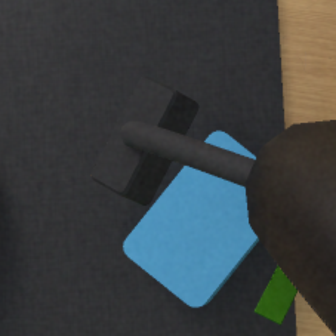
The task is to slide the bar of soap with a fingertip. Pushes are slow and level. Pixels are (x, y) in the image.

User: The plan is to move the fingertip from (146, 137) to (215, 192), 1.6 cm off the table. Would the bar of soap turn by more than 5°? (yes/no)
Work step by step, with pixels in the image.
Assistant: In the image, it goes mostly right.
The center of mass is at (209, 219).
The push's line passes above the center of mass.
Pushing right, above the center of mass, turns it clockwise.
Answer: yes
